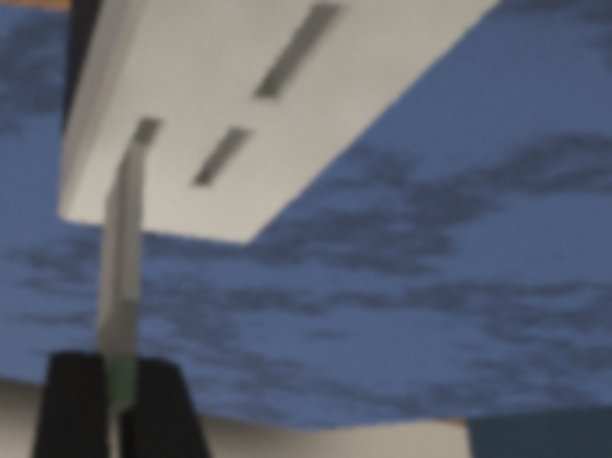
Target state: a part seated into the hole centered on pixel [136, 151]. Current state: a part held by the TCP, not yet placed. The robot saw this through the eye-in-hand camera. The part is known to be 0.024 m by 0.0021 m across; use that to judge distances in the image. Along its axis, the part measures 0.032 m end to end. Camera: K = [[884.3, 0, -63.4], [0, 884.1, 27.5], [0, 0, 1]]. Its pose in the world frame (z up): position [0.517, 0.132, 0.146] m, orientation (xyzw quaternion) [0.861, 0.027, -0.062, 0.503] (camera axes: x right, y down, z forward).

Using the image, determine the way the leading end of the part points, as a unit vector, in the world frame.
[0.02, 0.01, -1.00]
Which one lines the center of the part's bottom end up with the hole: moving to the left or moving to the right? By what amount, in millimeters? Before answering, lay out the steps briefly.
Leading end at (123, 173), hole at (136, 151)
Gap along the axis ≈ 7.4 mm
Pushed straight in, it lands at (125, 125)
Its miss has a component of 11.9 px to the left
Scale that way ≈ 6.77 px/mm
Offset = 11.9 / 6.77 = 1.8 mm
Final answer: 1.8 mm right
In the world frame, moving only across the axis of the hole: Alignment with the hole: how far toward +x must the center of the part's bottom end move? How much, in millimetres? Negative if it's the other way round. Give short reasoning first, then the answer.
Move to the right ≈ 1.8 mm, along [0.99, 0.16, 0.00]
Move further from the camera ≈ 9.7 mm, along [0.16, -0.99, 0.00]
x: 1.8 × 0.99 + 9.7 × 0.16 = 3.3 mm
Final answer: 3.3
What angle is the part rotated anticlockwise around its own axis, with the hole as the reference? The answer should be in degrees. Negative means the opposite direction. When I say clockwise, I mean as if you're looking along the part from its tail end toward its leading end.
1
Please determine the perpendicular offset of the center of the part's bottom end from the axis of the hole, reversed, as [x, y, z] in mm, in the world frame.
[3.3, -9.2, 0.0]
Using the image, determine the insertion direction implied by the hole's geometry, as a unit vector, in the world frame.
[0.00, 0.00, -1.00]
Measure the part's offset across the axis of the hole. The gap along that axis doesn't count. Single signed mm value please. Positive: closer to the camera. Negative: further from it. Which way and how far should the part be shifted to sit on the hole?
-9.7
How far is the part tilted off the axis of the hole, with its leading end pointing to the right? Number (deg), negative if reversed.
1
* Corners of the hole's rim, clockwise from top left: (142, 118), (162, 121), (131, 180), (114, 177)
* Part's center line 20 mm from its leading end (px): (115, 316)
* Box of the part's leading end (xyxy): [105, 141, 146, 200]
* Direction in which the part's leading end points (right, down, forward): [0.15, -0.87, 0.47]
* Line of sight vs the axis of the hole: 68 deg
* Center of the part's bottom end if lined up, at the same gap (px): (135, 197)
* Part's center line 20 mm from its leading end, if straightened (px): (119, 316)
